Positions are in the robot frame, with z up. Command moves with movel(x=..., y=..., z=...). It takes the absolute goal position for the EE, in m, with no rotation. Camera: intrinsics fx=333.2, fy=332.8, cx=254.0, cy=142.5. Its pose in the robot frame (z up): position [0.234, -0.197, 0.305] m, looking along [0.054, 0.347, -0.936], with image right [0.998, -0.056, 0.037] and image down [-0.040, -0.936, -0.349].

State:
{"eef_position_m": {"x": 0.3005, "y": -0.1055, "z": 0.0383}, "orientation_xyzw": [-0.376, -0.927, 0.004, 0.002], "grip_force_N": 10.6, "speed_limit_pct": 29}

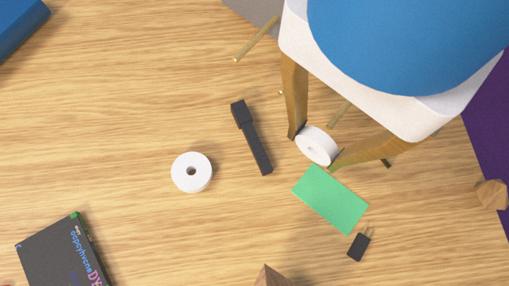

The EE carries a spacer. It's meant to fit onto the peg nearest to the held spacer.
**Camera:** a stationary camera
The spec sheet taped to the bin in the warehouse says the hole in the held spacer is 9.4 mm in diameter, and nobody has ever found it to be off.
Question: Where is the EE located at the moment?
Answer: {"x": 0.3005, "y": -0.1055, "z": 0.0383}

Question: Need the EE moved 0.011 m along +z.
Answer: movel(x=0.3005, y=-0.1055, z=0.0493)
